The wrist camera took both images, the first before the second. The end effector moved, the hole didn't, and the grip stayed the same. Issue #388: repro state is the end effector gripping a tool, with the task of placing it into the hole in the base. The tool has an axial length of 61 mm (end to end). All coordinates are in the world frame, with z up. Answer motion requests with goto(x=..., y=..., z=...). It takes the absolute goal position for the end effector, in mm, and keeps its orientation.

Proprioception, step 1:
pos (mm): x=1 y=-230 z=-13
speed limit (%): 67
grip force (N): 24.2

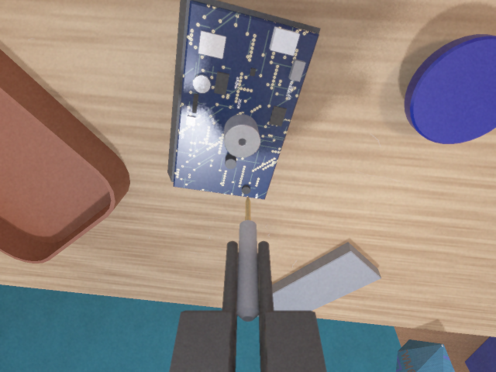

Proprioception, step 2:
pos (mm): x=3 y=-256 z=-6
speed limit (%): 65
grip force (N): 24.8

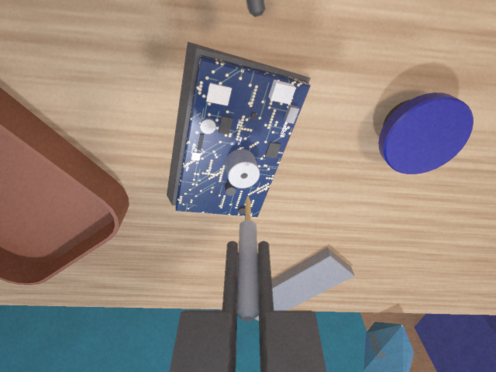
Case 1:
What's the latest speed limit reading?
65%
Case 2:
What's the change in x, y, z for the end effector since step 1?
x=2 y=-26 z=7
